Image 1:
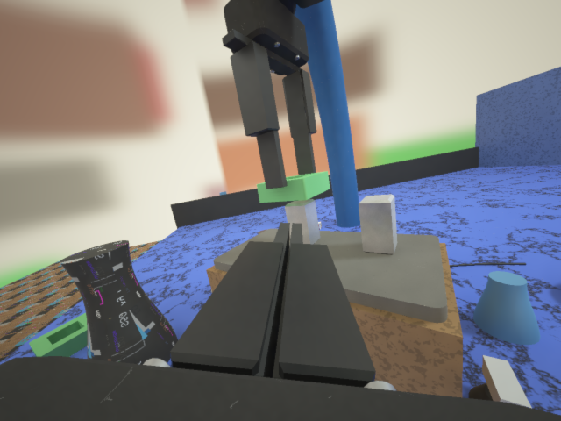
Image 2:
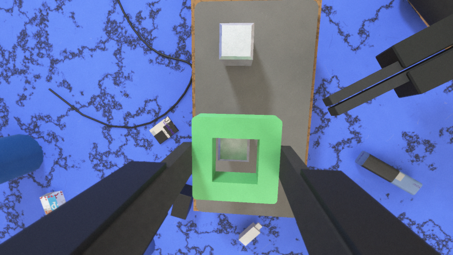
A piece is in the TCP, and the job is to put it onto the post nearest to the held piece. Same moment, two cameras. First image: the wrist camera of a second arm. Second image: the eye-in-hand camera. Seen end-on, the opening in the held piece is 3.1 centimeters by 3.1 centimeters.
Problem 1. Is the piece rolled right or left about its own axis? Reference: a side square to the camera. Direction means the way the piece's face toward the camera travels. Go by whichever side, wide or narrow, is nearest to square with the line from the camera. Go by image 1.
left
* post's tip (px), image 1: (299, 201)
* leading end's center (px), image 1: (295, 195)
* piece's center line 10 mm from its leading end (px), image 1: (294, 186)
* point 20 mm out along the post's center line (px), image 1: (297, 183)
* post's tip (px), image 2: (233, 146)
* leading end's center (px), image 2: (236, 152)
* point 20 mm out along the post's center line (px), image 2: (232, 154)
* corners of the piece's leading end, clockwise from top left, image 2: (197, 113), (277, 115), (273, 190), (198, 186)
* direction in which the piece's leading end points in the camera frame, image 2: [0.09, -0.19, 0.98]
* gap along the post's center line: 7.6 mm
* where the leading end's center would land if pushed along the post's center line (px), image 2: (236, 150)
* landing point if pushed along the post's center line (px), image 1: (296, 202)

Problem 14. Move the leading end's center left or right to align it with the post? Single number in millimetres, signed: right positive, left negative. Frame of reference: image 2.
-2.6
